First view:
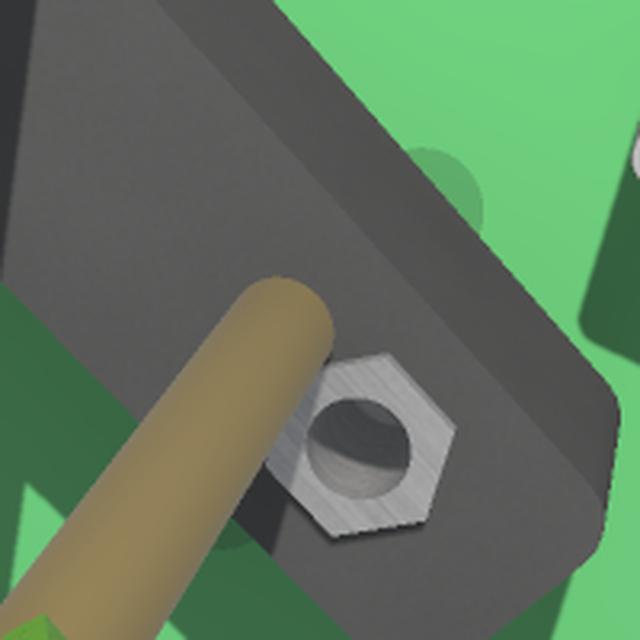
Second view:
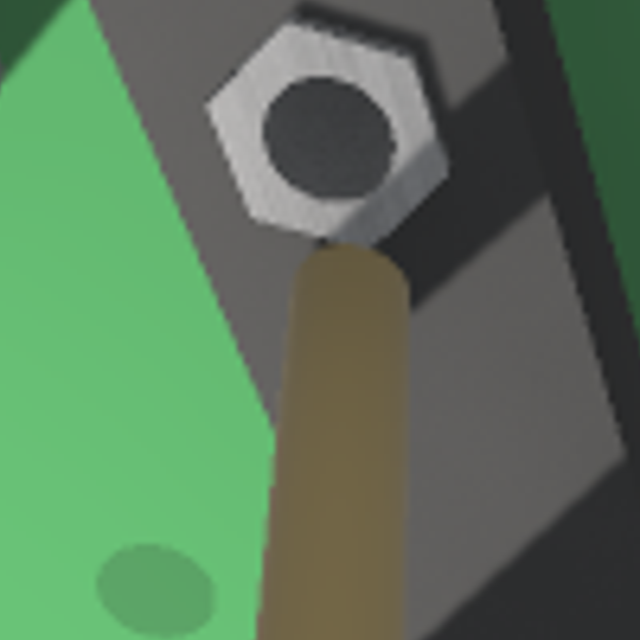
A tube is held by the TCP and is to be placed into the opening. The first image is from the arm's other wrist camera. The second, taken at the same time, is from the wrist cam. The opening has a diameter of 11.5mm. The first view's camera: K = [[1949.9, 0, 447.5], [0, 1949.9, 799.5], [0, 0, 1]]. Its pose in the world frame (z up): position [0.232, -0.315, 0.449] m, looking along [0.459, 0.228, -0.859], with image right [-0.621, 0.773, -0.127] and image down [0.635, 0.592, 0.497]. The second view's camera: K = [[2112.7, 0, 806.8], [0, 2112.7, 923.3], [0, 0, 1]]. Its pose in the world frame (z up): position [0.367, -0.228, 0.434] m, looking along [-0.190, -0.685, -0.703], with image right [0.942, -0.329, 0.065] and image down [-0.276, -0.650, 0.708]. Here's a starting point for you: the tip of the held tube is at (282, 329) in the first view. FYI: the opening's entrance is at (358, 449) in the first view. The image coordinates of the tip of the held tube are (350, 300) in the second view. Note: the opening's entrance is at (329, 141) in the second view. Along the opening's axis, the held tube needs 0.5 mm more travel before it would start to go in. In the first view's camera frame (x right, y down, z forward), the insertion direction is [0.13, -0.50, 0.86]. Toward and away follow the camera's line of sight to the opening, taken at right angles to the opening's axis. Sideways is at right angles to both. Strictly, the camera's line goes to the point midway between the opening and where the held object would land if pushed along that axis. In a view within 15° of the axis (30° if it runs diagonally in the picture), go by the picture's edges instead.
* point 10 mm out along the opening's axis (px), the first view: (342, 482)
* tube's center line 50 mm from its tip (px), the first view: (140, 534)
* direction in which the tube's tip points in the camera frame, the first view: [0.16, -0.54, 0.82]
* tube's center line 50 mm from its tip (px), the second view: (332, 611)
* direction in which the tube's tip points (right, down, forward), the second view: [-0.13, -0.68, 0.72]
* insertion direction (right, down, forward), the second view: [-0.07, -0.71, 0.70]
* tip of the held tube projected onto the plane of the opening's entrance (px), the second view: (351, 297)
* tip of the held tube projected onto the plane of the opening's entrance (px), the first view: (283, 327)
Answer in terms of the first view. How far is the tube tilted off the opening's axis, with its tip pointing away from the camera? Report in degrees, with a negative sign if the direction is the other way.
-4
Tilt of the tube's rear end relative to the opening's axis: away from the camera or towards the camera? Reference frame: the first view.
away
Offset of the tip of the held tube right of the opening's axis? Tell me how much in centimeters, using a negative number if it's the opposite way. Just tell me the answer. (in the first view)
-1.32
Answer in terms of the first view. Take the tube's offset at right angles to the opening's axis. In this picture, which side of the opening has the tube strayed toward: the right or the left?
It has strayed toward the left.
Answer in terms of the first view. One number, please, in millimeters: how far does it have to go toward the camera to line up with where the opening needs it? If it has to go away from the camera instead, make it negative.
-7.3 mm
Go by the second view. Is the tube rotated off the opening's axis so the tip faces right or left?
left
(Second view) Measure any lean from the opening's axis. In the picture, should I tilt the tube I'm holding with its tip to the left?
No
